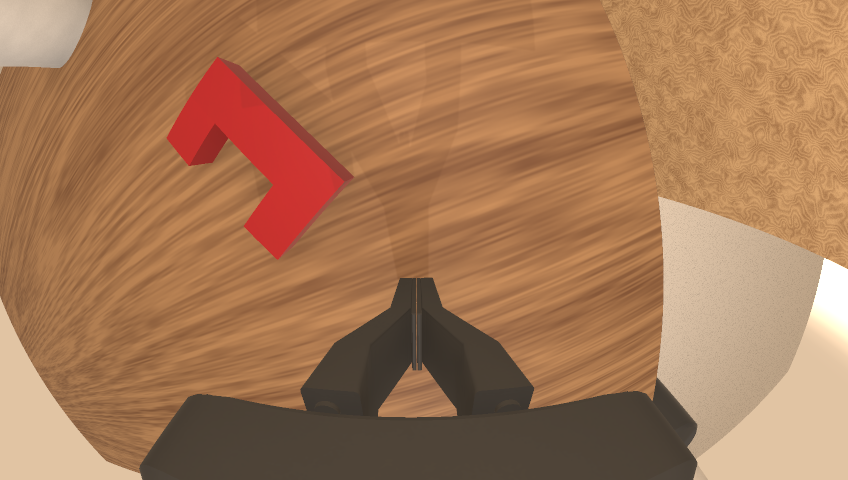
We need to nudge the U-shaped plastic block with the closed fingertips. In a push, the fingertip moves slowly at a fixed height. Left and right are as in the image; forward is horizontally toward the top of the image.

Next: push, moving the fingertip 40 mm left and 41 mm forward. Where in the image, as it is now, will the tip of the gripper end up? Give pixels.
[306, 203]

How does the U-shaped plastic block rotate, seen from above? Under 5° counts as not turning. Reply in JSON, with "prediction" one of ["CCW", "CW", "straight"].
{"prediction": "straight"}
